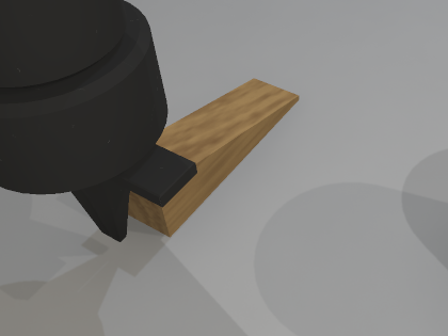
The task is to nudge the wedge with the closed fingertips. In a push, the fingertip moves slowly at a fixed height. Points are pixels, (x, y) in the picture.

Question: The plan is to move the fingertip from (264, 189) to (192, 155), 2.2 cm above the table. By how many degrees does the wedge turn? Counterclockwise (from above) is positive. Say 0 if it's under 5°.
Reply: -11
